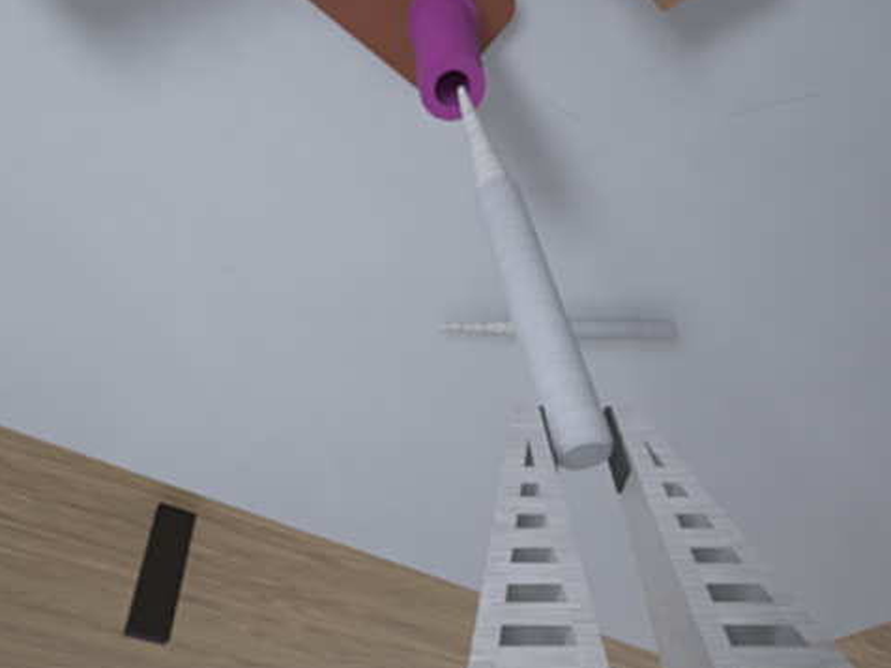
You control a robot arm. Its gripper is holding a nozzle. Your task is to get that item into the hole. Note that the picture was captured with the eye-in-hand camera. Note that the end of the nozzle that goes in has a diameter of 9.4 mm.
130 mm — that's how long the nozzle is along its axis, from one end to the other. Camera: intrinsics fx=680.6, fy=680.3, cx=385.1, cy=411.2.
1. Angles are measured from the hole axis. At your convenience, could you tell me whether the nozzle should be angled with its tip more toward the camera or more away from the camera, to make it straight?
Away
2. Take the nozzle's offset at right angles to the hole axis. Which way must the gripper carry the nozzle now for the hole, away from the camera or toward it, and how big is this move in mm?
Away from the camera, 5.1 mm.
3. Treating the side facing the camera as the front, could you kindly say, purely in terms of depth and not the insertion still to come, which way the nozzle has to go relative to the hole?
Toward the back
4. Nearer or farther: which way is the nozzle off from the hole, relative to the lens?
Nearer
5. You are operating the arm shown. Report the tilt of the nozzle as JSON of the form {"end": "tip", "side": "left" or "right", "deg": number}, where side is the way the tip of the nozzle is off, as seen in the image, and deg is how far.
{"end": "tip", "side": "left", "deg": 5}
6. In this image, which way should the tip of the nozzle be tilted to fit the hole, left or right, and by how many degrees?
Right, 5 degrees
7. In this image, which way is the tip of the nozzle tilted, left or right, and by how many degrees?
Left, 5 degrees
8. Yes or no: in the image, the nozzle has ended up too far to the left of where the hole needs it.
No
